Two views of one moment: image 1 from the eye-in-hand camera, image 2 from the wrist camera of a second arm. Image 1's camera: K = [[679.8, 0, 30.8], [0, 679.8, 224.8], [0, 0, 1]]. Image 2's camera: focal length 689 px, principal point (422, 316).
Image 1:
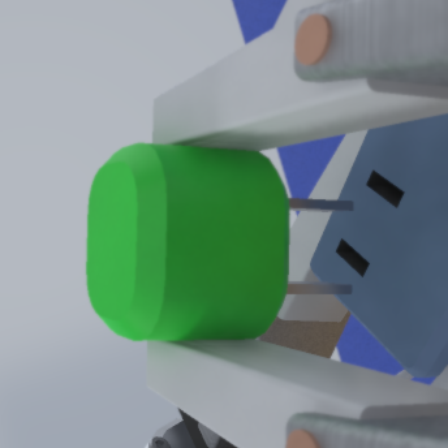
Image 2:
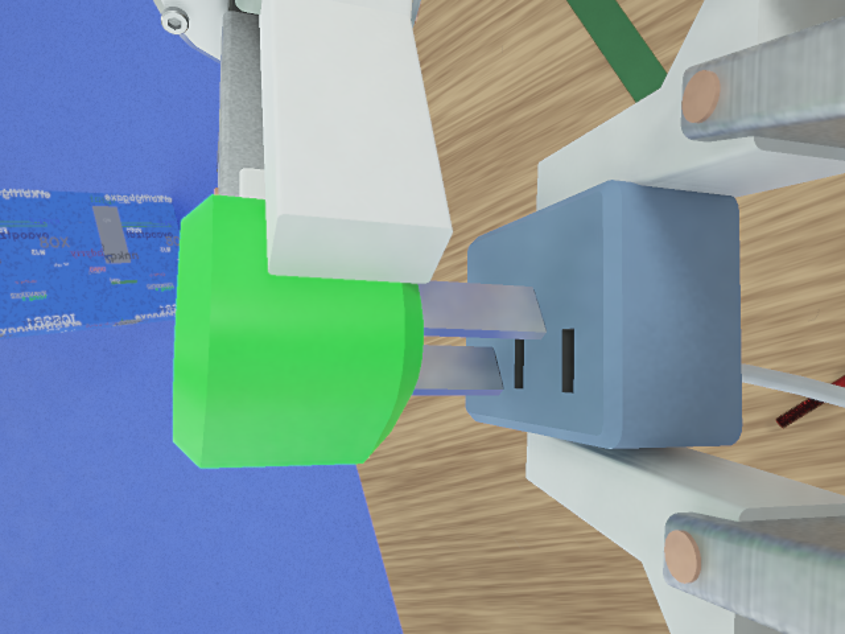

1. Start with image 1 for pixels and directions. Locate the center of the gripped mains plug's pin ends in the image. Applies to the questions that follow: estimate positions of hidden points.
(340, 247)
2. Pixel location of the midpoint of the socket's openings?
(367, 223)
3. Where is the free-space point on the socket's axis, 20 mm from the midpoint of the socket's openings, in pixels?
(257, 219)
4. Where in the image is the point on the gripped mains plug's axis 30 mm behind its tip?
(164, 242)
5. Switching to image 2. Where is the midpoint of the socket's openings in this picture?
(541, 360)
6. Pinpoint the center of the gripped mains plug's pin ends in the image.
(517, 343)
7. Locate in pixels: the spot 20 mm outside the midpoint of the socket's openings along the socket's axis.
(390, 357)
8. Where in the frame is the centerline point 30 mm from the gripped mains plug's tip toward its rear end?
(263, 335)
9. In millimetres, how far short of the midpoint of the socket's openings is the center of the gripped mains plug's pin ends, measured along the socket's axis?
5.0 mm
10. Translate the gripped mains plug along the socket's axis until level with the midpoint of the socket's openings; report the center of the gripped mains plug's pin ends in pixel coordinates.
(555, 344)
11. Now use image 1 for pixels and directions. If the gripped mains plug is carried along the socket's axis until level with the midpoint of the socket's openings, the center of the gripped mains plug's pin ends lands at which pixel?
(367, 248)
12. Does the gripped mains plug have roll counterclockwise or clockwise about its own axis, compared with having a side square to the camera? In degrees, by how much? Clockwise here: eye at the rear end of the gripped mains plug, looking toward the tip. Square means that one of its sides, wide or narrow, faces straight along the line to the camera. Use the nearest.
0°
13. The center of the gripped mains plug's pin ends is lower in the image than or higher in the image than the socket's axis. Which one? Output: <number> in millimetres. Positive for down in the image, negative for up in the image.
3.8
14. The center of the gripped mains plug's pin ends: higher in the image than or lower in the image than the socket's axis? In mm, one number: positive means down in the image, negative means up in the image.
3.8
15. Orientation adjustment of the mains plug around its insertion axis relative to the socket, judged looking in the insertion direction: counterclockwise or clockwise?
clockwise
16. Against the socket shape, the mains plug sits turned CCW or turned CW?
CCW
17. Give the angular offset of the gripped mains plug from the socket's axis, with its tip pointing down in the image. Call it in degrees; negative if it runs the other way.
0
